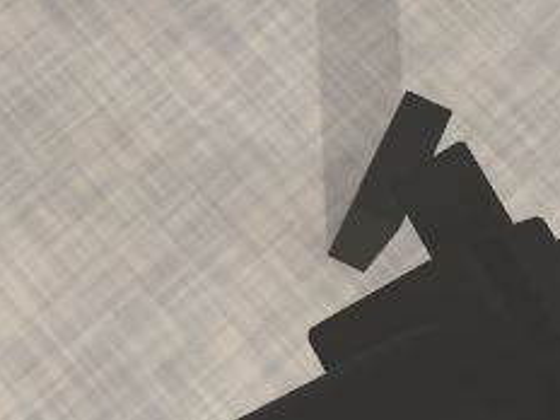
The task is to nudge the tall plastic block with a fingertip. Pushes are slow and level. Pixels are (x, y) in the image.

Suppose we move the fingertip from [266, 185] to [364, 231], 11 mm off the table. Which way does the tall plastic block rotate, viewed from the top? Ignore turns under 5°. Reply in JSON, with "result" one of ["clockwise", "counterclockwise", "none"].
{"result": "counterclockwise"}
